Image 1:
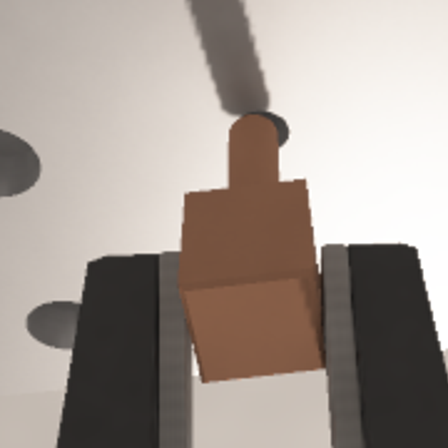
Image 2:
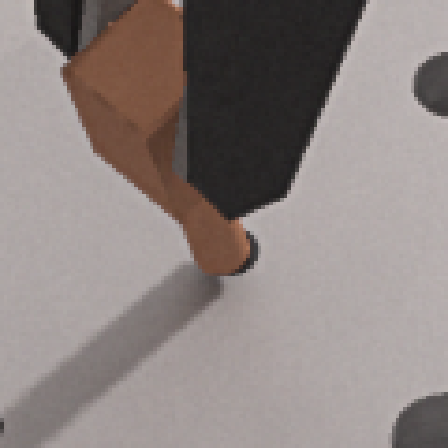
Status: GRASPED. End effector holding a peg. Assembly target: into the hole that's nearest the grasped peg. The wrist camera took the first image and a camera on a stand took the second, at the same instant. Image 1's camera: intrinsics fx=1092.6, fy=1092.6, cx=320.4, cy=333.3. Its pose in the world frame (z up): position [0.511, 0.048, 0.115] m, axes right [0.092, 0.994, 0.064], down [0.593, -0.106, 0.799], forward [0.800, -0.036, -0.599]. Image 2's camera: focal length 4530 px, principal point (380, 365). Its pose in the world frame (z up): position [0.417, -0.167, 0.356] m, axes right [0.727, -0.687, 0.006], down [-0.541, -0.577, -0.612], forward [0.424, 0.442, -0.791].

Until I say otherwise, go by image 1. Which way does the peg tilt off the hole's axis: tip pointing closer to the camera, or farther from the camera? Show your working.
If it were straight, the peg would be seen about 43° from end-on
It's seen about 30° from end-on
Its tail end leans 43 - 30 = 13° closer to the camera, so its tip points farther from the camera
Answer: farther
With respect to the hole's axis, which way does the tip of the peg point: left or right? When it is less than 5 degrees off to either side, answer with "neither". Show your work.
Tip at (253, 136)
30 mm back along its center line: (255, 307)
If it were straight, that would be at (261, 358)
The difference has a component of 4.1 px left
At about 11.0 px/mm, that's 4.1 / 11.0 = 0.4 mm
Its tail end leans asin(0.4 / 30) = 1° that way, so its tip points right
Answer: neither
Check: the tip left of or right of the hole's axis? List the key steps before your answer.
Tip at (253, 136), hole at (261, 132)
Gap along the axis ≈ 1.7 mm
Pushed straight in, it lands at (252, 125)
Its miss has a component of 7.9 px left
Scale that way ≈ 9.01 px/mm
Offset = 7.9 / 9.01 = 0.9 mm
Answer: left
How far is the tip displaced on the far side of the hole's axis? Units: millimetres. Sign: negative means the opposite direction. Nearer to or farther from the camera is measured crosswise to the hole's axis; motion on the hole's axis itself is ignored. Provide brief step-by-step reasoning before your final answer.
Image 1: tip at (253, 136), hole at (261, 132)
Image 2: tip at (221, 250), hole at (225, 250)
Let g be the gap along the axis, d the offset away from image 1's camera, and s the offset to the right in image 1
s ≈ -0.9 mm
In image 1 it looks 0.4 mm out along the axis: 0.68 g + 0.74 d = 0.4
In image 2 it looks -0.4 mm across the axis (right is positive): 0.82 d - 0.57 s = -0.4
Solving: g = 1.8 mm, d = -1.1 mm
Answer: -1.1
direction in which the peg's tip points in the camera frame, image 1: [-0.05, -0.65, 0.76]
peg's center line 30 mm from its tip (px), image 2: (155, 79)
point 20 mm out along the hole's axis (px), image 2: (221, 112)
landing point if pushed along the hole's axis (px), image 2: (221, 262)
